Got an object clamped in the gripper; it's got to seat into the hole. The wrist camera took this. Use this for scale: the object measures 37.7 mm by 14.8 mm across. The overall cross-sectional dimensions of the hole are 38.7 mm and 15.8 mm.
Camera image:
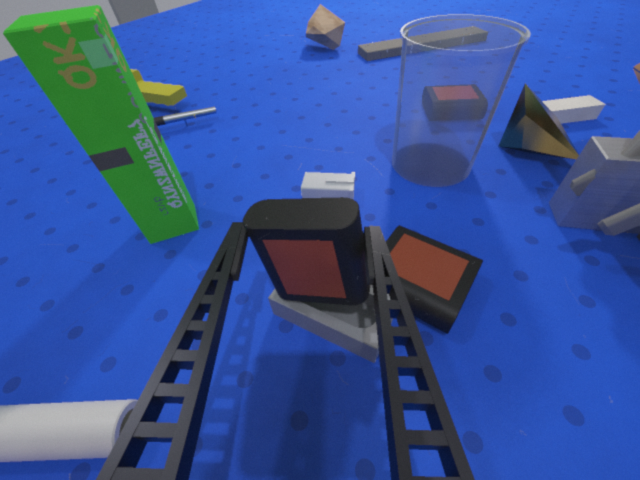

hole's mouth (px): [333, 296]
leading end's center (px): [322, 287]
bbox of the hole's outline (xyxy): [288, 269, 381, 328]
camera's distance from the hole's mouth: 12.7 cm
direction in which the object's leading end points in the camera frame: [0.20, 0.70, 0.68]
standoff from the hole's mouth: 3 mm
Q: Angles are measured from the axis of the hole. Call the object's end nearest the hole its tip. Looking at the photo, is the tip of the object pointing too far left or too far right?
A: It's pointing too far right.
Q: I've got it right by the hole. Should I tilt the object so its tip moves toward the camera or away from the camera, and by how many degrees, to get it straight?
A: Tip away from the camera, 4°
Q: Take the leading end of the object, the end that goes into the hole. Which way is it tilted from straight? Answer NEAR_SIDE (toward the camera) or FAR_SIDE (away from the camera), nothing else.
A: NEAR_SIDE
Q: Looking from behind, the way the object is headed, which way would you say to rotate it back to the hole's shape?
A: Clockwise.
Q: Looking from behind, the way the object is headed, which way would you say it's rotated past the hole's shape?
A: Counterclockwise.
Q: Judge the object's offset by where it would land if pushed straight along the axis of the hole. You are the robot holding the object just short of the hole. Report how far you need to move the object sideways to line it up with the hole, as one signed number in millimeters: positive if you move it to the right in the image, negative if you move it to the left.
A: +4 mm
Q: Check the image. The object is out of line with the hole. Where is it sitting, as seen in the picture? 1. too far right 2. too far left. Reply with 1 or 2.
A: 2
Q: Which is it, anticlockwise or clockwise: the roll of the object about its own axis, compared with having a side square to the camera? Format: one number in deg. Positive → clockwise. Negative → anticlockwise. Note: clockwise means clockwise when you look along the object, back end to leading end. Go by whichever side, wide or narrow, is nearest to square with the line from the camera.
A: 27
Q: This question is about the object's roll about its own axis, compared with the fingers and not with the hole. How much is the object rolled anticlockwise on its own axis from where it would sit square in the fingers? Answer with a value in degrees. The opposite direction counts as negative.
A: -11
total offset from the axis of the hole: 5 mm
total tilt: 9°
